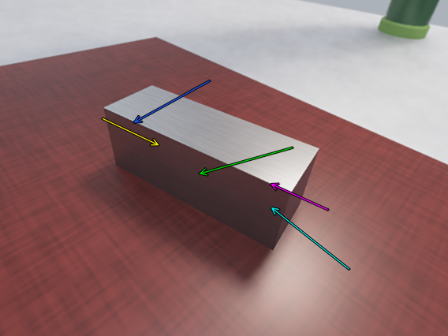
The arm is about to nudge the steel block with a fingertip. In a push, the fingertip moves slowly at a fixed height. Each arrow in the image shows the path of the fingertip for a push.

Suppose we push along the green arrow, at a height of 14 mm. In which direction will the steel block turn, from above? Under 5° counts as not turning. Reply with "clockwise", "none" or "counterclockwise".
clockwise
